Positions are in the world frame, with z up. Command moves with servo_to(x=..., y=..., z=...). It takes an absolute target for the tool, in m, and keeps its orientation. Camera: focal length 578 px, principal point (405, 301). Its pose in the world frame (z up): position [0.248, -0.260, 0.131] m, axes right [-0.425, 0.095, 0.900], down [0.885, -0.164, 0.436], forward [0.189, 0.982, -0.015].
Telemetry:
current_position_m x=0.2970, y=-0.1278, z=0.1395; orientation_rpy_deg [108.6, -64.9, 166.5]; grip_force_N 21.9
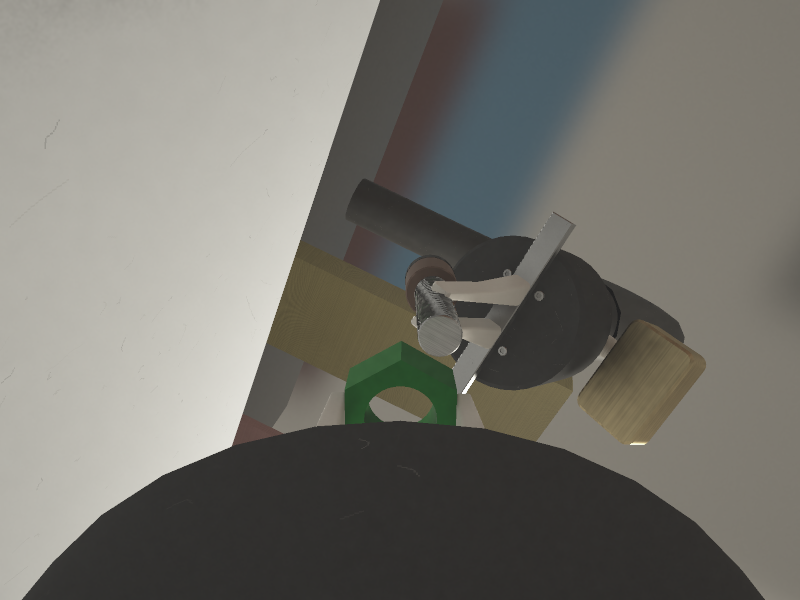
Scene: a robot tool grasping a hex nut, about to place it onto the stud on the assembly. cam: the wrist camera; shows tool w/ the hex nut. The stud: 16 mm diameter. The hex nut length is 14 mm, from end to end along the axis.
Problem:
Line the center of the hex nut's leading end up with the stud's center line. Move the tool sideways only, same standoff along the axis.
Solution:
servo_to(x=0.2942, y=-0.1262, z=0.1526)
